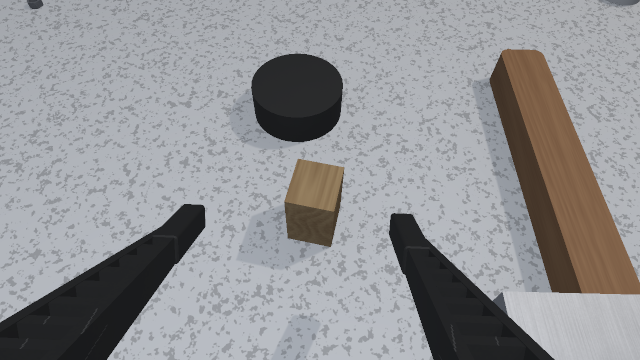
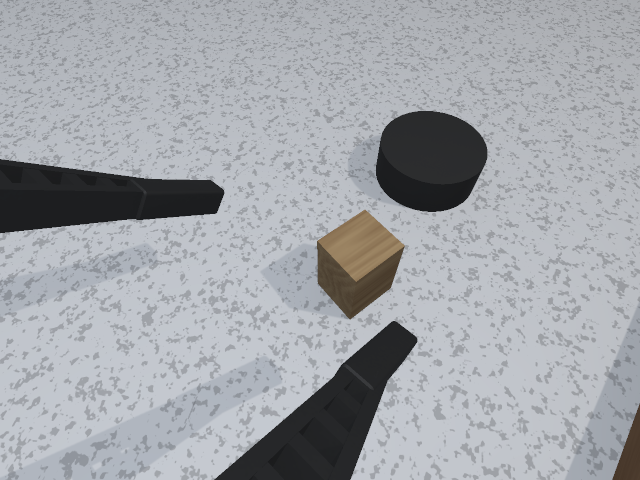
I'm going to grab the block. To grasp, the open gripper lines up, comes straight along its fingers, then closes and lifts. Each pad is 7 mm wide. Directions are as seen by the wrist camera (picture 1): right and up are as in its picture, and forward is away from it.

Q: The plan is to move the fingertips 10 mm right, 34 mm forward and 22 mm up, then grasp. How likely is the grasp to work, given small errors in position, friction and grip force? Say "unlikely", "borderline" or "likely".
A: unlikely

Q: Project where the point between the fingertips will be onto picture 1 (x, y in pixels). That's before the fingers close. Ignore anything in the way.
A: [321, 168]

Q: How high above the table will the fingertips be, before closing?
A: 40 mm
